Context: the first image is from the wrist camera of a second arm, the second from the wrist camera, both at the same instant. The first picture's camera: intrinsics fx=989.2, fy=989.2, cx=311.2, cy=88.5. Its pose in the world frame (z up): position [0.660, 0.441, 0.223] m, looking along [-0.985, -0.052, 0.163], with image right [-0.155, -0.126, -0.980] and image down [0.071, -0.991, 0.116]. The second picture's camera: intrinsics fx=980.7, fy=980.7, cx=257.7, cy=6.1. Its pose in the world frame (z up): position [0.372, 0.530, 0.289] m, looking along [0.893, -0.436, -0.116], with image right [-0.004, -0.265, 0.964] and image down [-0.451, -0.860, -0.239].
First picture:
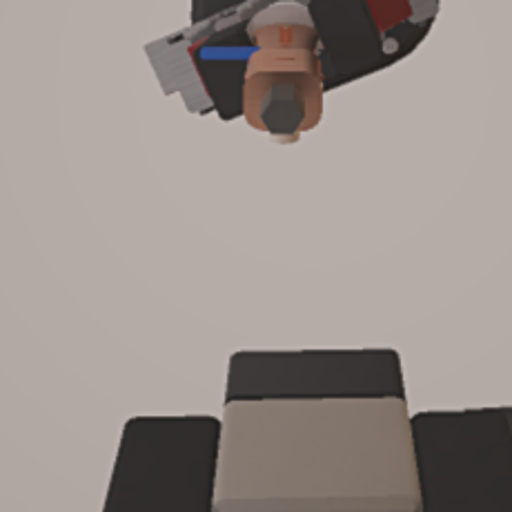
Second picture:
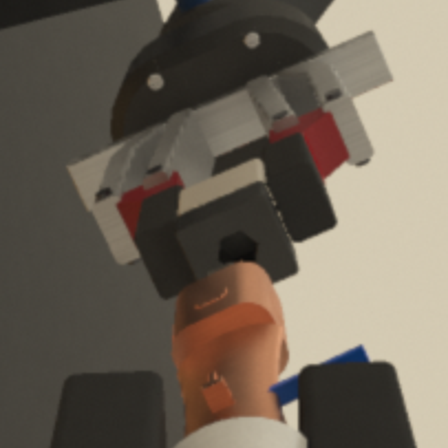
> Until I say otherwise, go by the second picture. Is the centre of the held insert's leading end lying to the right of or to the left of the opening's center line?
Left
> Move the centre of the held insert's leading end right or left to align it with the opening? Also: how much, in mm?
1.9 mm right
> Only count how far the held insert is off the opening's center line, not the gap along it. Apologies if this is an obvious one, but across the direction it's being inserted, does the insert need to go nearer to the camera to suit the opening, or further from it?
further
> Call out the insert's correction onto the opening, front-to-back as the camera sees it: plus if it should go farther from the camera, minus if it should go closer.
+18.6 mm
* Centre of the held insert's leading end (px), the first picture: [282, 117]
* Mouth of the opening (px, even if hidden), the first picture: [315, 414]
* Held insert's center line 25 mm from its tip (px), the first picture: [284, 71]
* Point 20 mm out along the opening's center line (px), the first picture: [313, 325]
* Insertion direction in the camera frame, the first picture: [0.01, 0.35, -0.94]
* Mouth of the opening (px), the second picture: [237, 252]
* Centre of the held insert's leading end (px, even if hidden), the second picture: [228, 285]
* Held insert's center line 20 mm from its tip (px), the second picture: [230, 348]
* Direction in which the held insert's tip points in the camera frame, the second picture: [-0.04, -0.15, 0.99]
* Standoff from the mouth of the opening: 57.7 mm
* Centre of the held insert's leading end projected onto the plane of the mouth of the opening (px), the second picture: [225, 170]
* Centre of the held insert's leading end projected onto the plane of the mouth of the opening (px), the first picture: [272, 293]
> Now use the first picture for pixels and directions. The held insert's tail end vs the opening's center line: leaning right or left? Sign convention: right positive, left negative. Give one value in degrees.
0
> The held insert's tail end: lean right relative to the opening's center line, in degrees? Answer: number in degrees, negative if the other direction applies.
0
